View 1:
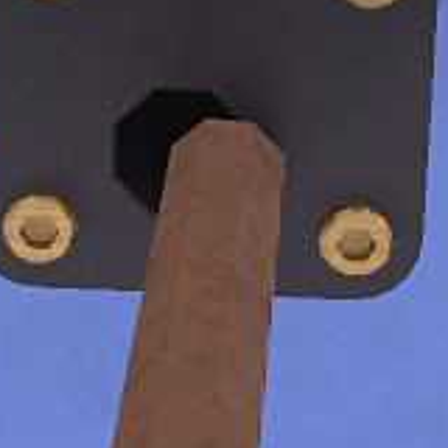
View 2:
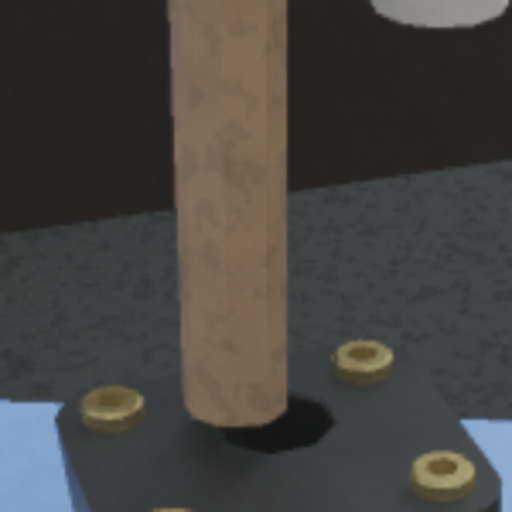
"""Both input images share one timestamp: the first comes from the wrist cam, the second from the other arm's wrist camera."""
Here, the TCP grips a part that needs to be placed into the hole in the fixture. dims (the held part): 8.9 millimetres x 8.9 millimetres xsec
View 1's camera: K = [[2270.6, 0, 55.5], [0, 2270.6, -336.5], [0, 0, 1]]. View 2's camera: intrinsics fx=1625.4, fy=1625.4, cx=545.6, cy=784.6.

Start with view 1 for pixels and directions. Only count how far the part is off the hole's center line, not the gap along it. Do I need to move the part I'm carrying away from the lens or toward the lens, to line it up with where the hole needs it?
I need to move it toward the lens.
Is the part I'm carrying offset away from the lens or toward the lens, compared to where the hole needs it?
It's offset away from the lens.
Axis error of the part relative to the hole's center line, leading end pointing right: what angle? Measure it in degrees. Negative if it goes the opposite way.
7.3
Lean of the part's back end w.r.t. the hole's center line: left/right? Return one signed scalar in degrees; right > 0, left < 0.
-7.3
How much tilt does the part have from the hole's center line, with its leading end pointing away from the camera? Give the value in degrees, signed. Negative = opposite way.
-4.6
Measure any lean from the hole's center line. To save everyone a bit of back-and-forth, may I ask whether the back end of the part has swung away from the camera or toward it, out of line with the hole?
Away
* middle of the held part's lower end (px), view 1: (227, 170)
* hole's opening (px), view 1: (180, 153)
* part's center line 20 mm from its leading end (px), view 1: (208, 302)
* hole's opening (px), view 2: (275, 420)
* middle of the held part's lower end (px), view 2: (235, 408)
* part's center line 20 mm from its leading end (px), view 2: (231, 193)
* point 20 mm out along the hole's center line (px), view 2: (256, 220)
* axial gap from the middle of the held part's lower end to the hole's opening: 1.8 mm
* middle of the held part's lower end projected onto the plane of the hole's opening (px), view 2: (237, 425)
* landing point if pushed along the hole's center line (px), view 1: (226, 162)
